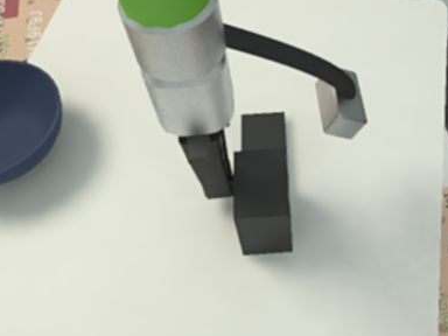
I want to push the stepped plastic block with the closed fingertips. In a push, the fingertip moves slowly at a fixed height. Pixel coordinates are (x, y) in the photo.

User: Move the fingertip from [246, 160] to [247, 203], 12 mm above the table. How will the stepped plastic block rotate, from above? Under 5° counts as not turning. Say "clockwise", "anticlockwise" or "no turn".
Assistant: anticlockwise
